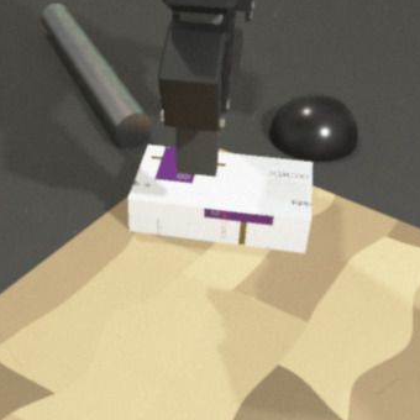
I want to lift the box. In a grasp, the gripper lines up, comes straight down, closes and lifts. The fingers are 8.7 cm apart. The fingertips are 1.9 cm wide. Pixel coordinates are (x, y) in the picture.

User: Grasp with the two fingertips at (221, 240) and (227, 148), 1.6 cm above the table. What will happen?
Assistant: It's held firmly, and lifts cleanly.
